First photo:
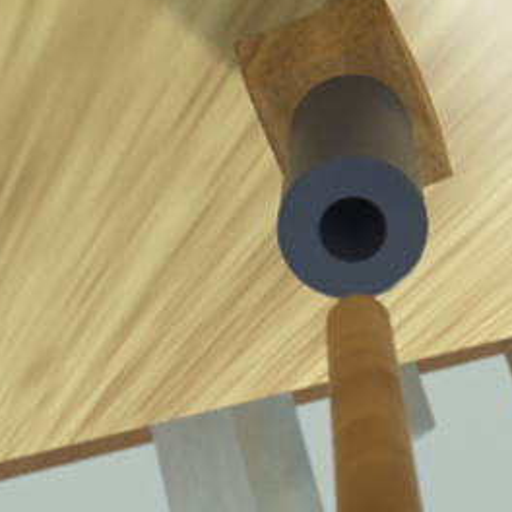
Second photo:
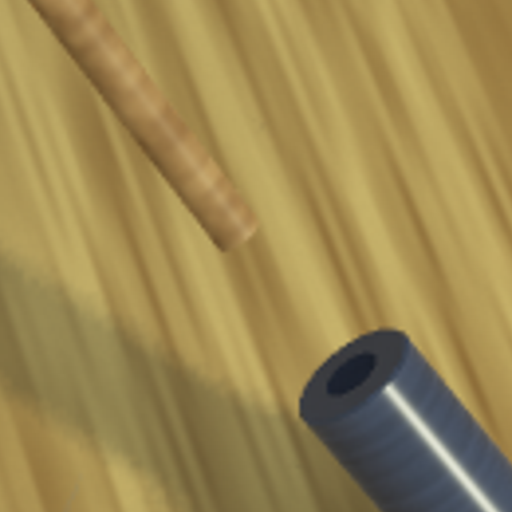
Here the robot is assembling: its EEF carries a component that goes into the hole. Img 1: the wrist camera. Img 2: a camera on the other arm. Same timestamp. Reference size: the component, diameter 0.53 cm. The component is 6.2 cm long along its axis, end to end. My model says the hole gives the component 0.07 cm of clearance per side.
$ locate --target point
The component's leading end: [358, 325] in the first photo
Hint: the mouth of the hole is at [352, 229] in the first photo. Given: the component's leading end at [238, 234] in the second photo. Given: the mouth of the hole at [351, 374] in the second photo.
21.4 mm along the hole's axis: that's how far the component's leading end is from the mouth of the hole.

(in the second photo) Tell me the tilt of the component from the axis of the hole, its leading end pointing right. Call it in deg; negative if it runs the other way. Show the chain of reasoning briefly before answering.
Leading end at [238, 234]
30 mm back along its center line: [77, 22]
If it were straight, that would be at [67, 29]
The difference has a component of 11.9 px right
At about 9.67 px/mm, that's 11.9 / 9.67 = 1.2 mm
Its tail end leans asin(1.2 / 30) = 2° that way, so its leading end points left
Answer: -2

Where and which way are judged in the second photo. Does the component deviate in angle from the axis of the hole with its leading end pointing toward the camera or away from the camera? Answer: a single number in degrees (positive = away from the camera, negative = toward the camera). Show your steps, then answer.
Leading end at [238, 234]
30 mm back along its center line: [77, 22]
If it were straight, that would be at [67, 29]
The difference has a component of 0.7 px toward the camera
At about 2.79 px/mm, that's 0.7 / 2.79 = 0.3 mm
Its tail end leans asin(0.3 / 30) = 1° that way, so its leading end points away from the camera
Answer: 1
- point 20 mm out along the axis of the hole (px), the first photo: [354, 318]
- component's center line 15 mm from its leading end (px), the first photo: [369, 422]
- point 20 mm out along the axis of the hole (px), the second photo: [243, 245]
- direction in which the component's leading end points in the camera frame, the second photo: [0.60, 0.72, 0.34]
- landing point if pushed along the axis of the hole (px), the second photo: [353, 372]
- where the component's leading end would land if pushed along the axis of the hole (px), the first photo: [355, 229]

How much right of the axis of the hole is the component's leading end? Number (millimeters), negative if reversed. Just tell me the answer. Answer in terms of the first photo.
0.3

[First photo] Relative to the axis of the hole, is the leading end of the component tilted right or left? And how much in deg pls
left, 2°

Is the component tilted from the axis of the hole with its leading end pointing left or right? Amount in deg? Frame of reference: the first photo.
left, 2°
